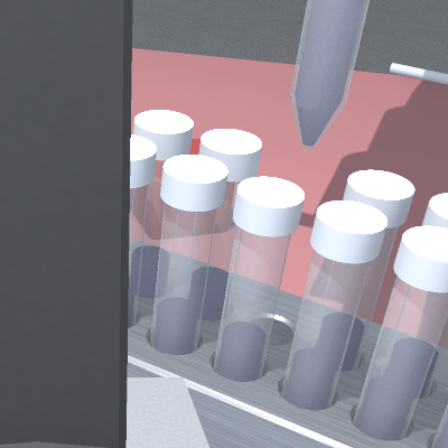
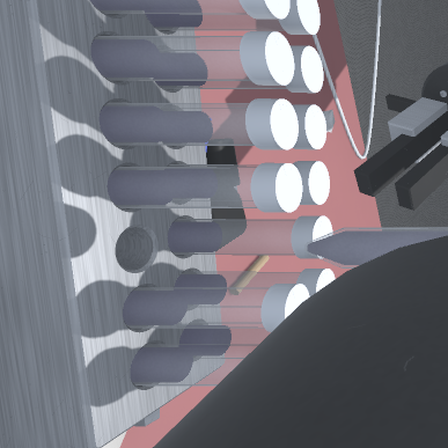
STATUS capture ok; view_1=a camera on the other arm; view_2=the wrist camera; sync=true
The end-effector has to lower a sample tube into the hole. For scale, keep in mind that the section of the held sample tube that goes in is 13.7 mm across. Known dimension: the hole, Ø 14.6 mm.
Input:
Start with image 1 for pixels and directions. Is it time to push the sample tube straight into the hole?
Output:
Yes. It's lined up and straight, so push it straight in.
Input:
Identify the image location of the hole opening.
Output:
[269, 328]
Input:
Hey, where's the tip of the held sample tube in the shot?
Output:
[307, 146]
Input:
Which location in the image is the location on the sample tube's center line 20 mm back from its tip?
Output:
[324, 68]
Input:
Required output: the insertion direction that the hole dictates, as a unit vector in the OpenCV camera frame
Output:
[-0.04, 0.77, 0.64]
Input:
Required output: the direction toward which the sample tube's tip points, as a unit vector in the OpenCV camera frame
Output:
[-0.04, 0.77, 0.64]
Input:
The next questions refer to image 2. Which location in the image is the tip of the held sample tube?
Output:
[306, 247]
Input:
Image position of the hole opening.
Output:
[137, 248]
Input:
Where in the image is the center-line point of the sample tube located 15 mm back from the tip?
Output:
[351, 247]
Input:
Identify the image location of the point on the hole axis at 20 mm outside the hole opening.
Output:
[196, 248]
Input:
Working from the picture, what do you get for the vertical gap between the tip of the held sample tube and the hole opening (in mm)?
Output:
57.2
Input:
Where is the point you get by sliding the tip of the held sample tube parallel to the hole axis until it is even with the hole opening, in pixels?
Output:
[138, 247]
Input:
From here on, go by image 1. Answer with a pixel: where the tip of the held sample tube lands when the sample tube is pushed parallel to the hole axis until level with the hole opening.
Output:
[270, 329]
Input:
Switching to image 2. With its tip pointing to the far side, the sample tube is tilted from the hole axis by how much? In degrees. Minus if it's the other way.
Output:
0
